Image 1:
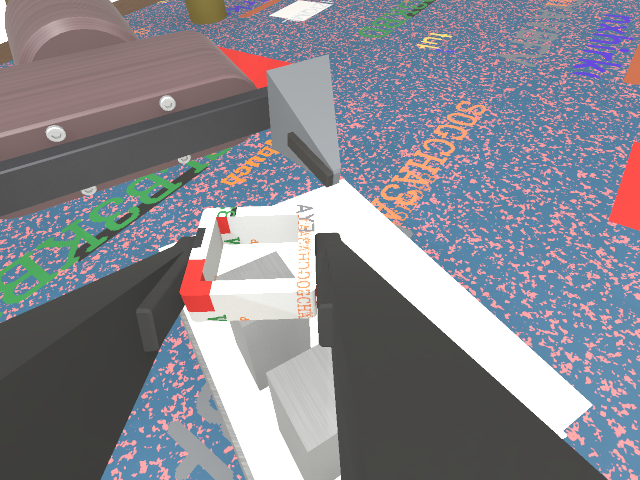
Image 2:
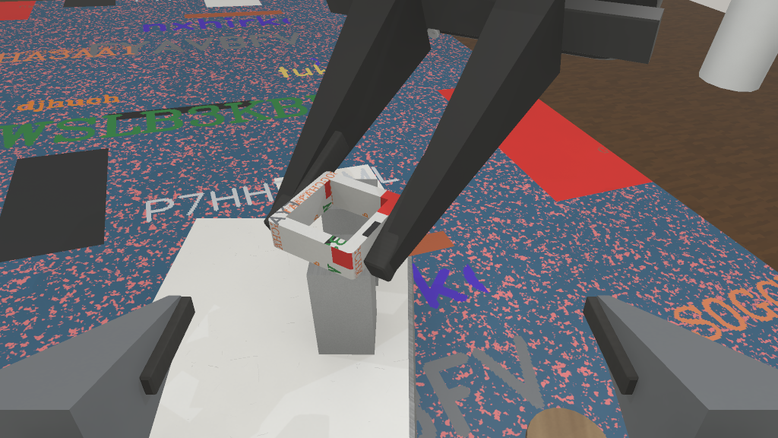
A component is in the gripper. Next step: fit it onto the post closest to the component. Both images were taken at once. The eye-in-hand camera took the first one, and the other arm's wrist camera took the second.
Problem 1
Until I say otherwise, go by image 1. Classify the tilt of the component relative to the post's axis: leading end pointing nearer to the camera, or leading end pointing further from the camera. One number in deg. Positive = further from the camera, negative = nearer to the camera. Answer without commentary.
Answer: -1
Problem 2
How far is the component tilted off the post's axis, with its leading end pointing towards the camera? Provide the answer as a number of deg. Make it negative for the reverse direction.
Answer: 1
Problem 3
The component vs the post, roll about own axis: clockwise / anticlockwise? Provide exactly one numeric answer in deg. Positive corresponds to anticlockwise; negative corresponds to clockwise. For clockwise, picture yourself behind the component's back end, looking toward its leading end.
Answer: -29
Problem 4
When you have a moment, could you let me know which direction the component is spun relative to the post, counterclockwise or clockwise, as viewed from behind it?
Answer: Clockwise
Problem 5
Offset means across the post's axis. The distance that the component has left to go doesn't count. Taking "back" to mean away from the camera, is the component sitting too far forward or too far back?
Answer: too far forward
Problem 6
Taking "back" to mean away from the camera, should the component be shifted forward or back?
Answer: back
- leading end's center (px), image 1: (259, 272)
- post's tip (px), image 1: (260, 285)
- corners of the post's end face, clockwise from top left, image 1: (215, 276), (276, 250), (308, 295), (241, 327)
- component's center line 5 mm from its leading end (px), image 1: (256, 258)
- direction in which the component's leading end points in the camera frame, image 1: [0.02, 0.71, 0.70]
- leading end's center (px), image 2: (340, 234)
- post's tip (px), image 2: (341, 253)
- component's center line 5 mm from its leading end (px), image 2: (339, 220)
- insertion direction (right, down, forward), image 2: [0.01, 0.79, 0.61]
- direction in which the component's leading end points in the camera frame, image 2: [0.02, 0.78, 0.63]
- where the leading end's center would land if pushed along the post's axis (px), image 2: (342, 251)
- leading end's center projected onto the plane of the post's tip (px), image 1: (262, 289)
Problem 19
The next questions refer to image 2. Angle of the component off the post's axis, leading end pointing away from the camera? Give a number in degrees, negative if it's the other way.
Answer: 1
